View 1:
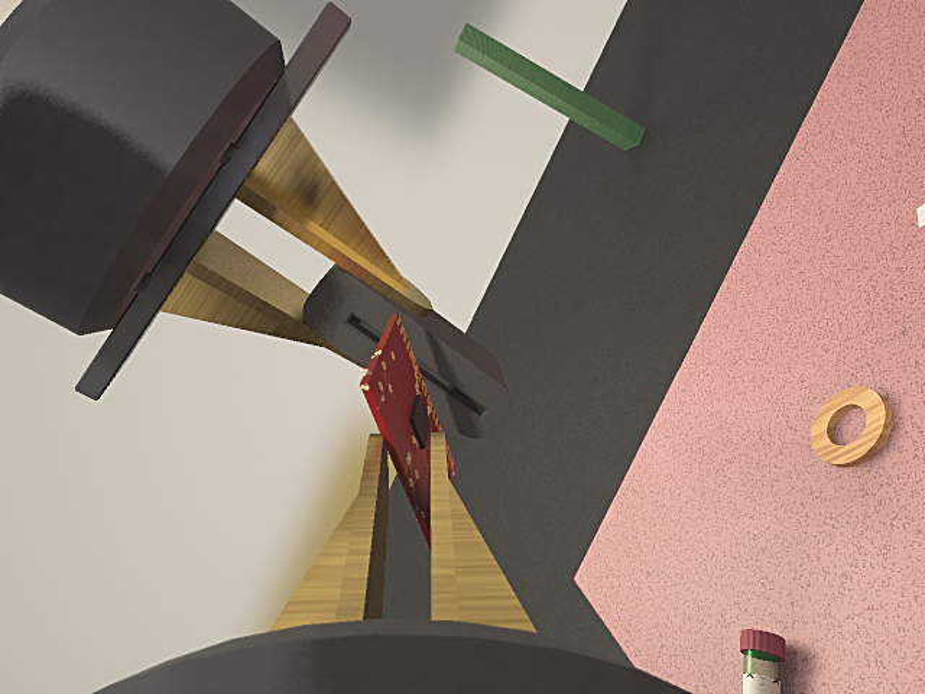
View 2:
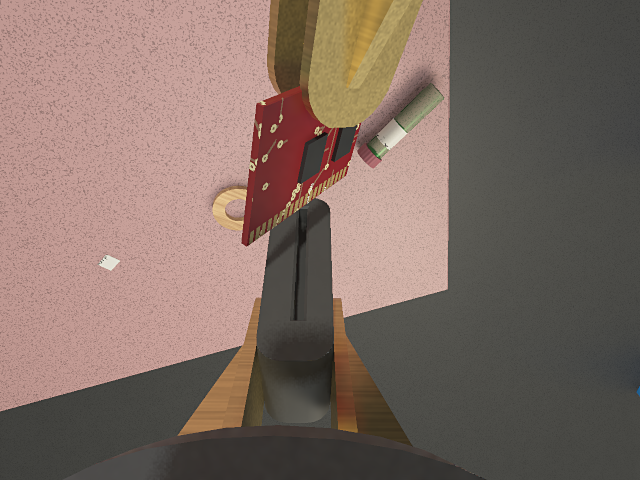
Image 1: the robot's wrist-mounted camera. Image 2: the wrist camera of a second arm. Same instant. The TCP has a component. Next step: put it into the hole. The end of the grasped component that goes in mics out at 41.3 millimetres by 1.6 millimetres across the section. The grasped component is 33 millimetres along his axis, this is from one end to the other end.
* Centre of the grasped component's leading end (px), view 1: (425, 393)
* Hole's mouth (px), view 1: (418, 367)
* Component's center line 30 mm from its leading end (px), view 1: (405, 470)
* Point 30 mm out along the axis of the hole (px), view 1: (416, 413)
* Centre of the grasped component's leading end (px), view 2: (300, 205)
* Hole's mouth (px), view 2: (301, 255)
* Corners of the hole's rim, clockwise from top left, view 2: (299, 207), (307, 207), (303, 318), (293, 318)
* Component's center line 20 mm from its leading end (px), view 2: (315, 134)
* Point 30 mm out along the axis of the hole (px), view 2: (299, 157)
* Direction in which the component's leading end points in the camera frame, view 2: [-0.20, 0.73, 0.66]
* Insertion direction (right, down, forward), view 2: [-0.01, 0.75, 0.66]
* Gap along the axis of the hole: 14.9 mm
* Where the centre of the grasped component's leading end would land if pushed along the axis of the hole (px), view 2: (301, 249)
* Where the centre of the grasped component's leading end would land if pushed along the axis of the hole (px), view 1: (425, 372)
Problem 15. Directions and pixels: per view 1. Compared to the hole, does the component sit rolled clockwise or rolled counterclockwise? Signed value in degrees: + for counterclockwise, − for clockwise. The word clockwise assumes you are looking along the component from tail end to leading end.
-35
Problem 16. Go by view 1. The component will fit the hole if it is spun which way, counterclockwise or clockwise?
counterclockwise
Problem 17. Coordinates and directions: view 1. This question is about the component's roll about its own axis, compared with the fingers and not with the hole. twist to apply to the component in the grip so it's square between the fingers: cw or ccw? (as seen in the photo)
cw
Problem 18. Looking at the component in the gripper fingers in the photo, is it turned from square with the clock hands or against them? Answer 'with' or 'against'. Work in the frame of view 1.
against
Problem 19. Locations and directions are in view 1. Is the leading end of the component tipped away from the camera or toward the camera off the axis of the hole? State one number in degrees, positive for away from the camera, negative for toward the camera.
-8
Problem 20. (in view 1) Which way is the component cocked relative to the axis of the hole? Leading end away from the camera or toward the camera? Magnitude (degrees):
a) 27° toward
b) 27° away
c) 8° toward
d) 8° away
c
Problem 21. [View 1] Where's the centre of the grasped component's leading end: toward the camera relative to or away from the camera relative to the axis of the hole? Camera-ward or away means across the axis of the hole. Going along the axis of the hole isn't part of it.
Away
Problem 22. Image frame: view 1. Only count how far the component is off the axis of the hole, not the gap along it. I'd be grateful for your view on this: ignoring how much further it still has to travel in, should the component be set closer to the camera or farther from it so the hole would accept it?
closer
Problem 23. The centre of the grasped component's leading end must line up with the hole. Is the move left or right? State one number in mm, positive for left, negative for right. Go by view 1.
+1.9
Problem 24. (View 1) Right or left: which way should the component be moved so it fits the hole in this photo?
left
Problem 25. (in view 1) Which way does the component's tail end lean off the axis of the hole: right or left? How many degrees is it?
Left, 6°
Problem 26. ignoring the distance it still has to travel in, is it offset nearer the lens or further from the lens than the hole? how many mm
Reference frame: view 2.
further from the lens, 2.2 mm
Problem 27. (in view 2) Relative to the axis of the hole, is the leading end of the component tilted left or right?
Left
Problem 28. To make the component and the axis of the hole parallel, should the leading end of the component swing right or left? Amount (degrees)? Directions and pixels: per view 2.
Right, 10°
